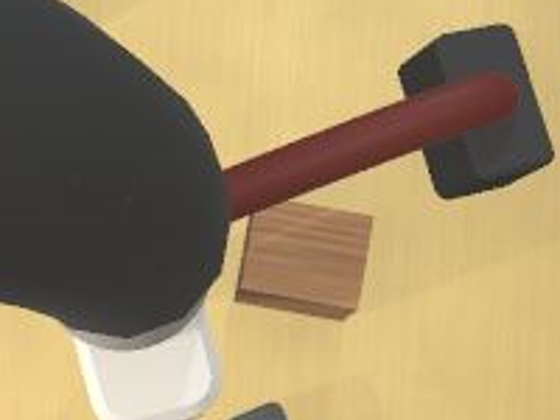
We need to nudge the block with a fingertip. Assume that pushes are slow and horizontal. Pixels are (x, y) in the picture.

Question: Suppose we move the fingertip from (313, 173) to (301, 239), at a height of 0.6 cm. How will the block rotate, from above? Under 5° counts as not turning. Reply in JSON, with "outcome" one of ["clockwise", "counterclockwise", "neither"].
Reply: {"outcome": "neither"}
